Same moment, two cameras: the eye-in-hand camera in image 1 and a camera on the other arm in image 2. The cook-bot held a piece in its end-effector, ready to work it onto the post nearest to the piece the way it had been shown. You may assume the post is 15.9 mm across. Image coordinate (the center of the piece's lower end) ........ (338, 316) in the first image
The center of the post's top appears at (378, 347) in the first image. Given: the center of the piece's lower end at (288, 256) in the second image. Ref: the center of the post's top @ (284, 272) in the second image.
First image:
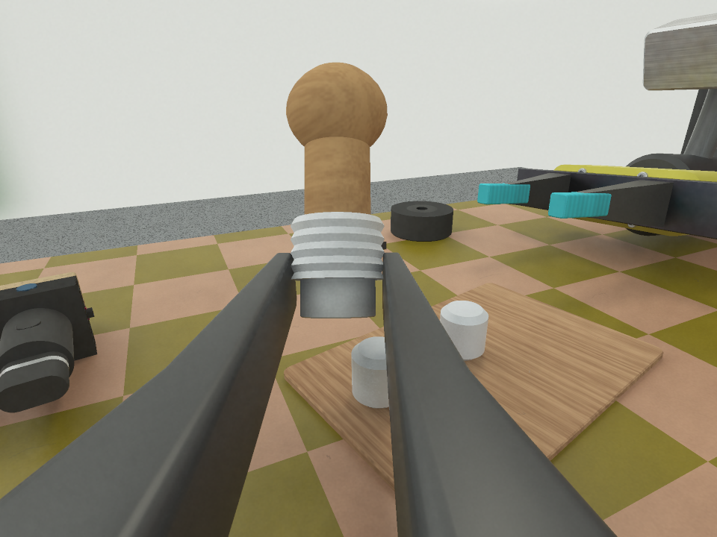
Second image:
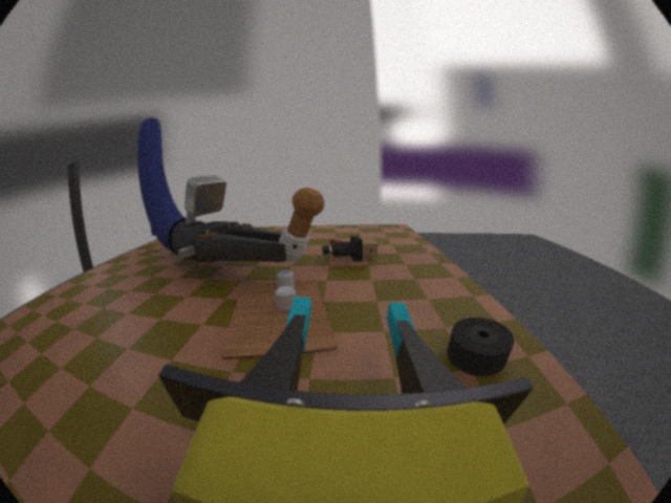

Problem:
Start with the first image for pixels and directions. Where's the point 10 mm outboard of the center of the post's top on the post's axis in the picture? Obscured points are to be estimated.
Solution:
(378, 317)
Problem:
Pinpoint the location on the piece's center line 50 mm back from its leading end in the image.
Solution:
(337, 137)
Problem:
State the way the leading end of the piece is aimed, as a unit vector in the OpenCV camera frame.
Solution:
[0.01, 1.00, -0.07]
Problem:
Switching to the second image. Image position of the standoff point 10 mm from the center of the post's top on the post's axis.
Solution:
(283, 261)
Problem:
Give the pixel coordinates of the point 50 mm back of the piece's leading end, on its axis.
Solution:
(305, 209)
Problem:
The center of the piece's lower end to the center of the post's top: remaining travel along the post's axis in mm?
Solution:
11.8 mm
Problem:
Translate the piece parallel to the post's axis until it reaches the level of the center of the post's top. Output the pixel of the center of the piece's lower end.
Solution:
(289, 267)
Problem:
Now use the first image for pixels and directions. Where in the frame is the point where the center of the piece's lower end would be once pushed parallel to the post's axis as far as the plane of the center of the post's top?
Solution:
(339, 353)
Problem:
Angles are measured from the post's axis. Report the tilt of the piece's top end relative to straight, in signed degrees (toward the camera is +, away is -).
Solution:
-27°
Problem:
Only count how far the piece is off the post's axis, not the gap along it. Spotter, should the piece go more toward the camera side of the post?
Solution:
No
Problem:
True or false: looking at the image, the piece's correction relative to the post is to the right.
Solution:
True
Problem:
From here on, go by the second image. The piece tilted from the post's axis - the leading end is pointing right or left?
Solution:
left
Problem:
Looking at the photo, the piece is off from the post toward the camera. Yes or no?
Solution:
No
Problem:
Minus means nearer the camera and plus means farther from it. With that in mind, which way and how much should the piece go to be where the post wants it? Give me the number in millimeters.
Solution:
-10.5 mm
